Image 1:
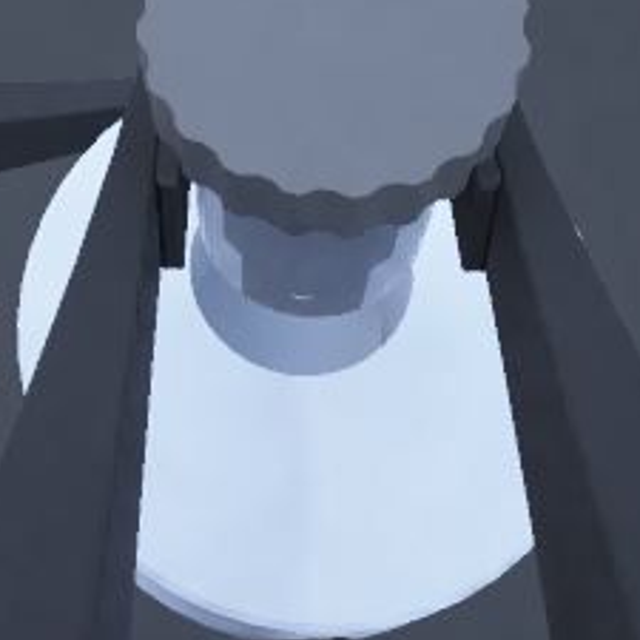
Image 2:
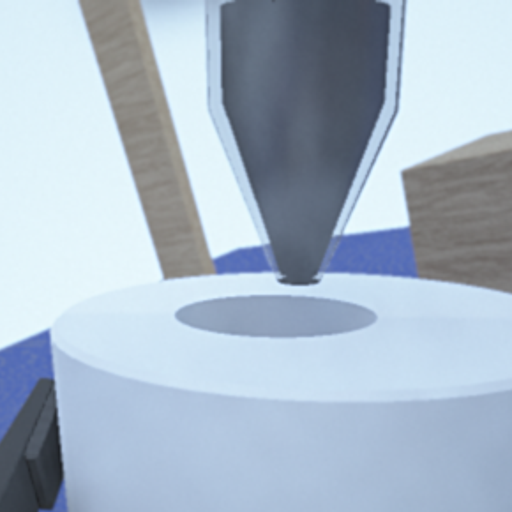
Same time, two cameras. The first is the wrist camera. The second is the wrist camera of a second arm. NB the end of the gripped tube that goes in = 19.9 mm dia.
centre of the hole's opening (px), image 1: (301, 264)
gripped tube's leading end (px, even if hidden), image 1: (303, 275)
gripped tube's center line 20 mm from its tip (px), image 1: (312, 197)
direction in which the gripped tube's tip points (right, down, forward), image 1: [0.02, 0.45, 0.89]
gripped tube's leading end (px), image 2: (298, 281)
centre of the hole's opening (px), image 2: (275, 313)
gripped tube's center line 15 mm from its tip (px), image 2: (301, 139)
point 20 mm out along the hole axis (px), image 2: (278, 127)
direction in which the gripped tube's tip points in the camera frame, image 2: [0.00, 0.91, 0.40]
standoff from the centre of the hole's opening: 0.4 cm
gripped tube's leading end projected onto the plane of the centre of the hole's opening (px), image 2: (297, 314)
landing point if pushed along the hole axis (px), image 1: (300, 288)

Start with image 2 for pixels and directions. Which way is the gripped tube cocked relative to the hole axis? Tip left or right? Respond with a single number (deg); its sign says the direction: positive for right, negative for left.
0

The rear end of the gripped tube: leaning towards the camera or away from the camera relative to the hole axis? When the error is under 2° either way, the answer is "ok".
towards

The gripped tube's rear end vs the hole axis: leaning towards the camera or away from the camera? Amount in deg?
3° towards

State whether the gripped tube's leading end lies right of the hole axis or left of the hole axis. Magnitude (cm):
0.3 cm right

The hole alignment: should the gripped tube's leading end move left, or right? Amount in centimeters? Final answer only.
0.3 cm left

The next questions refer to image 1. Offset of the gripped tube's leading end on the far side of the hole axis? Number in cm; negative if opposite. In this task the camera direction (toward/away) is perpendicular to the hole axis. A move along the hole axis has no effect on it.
-0.2

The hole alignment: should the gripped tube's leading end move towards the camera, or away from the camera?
away
